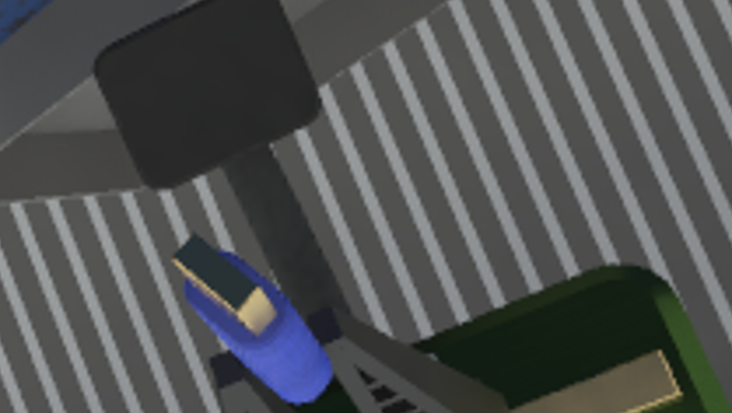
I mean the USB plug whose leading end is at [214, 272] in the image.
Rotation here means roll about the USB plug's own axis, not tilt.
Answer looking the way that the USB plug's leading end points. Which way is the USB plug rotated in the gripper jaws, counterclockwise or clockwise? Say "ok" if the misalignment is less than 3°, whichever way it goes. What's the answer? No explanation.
clockwise
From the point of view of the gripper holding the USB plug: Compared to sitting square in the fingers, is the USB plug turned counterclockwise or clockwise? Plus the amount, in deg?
clockwise, 26°
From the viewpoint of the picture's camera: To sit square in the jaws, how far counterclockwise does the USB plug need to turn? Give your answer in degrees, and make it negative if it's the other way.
-26
